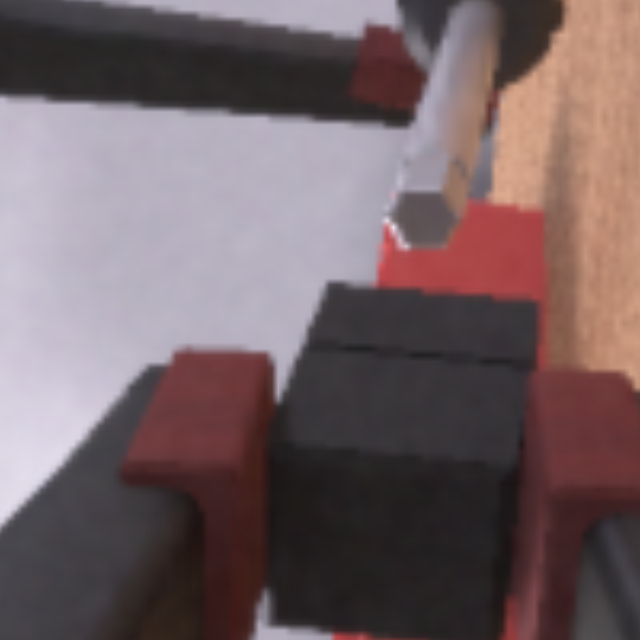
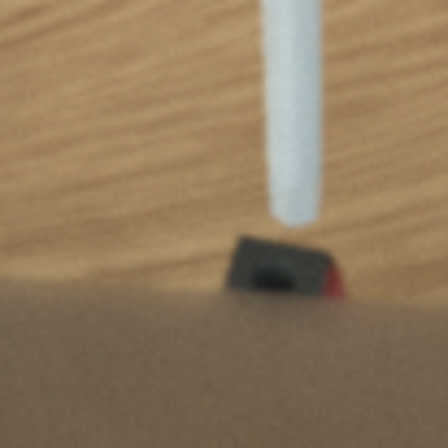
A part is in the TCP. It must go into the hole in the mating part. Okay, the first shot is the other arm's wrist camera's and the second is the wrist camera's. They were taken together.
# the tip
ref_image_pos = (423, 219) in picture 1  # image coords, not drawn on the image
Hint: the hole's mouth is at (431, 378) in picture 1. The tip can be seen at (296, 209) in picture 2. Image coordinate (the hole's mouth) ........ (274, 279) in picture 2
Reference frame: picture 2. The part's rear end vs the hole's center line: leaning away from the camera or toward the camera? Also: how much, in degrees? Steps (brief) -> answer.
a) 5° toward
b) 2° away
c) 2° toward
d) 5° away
If it were straight, the part would be seen about 39° from end-on
It's seen about 37° from end-on
Its rear end leans 39 - 37 = 2° toward the camera, so its tip points away from the camera
Answer: c

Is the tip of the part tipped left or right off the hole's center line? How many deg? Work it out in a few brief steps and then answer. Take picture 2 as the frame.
Tip at (296, 209)
30 mm back along its center line: (293, 72)
If it were straight, that would be at (316, 68)
The difference has a component of 22.2 px left
At about 7.99 px/mm, that's 22.2 / 7.99 = 2.8 mm
Its rear end leans asin(2.8 / 30) = 5° that way, so its tip points right
Answer: Right, 5°

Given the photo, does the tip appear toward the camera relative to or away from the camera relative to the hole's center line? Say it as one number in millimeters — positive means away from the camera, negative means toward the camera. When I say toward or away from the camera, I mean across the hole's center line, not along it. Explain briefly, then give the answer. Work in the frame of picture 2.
Picture 2: tip at (296, 209), hole at (274, 279)
Picture 1: tip at (423, 219), hole at (431, 378)
Let g be the gap along the axis, d the offset away from picture 2's camera, and s the offset to the right in picture 2
s ≈ 1.7 mm
In picture 2 it looks 10.8 mm out along the axis: 0.58 g + 0.82 d - 0.01 s = 10.8
In picture 1 it looks -4.3 mm across the axis (right is positive): 0.99 d - 0.1 s = -4.3
Solving: g = 24.5 mm, d = -4.2 mm
Answer: -4.2

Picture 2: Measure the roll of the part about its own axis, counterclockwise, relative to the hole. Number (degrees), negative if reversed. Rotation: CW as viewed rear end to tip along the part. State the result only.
-4
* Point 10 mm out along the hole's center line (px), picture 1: (447, 318)
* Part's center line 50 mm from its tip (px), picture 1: (460, 80)
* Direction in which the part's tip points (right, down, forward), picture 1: [-0.11, 0.38, -0.92]
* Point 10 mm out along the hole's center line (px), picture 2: (279, 244)
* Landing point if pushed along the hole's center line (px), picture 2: (282, 300)
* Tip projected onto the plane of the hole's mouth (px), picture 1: (380, 349)
